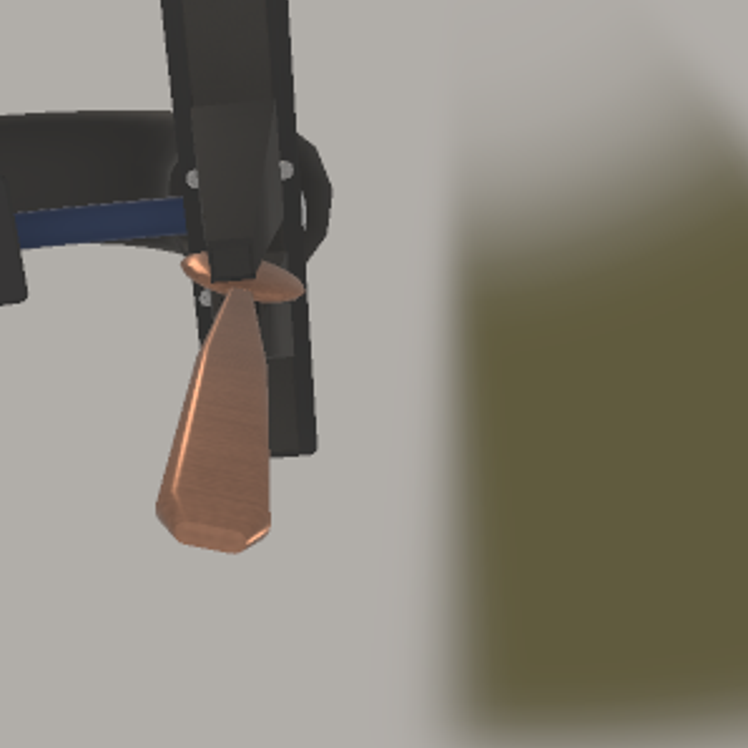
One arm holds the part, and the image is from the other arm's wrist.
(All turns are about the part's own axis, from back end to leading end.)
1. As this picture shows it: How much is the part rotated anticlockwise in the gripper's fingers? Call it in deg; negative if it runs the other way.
-17
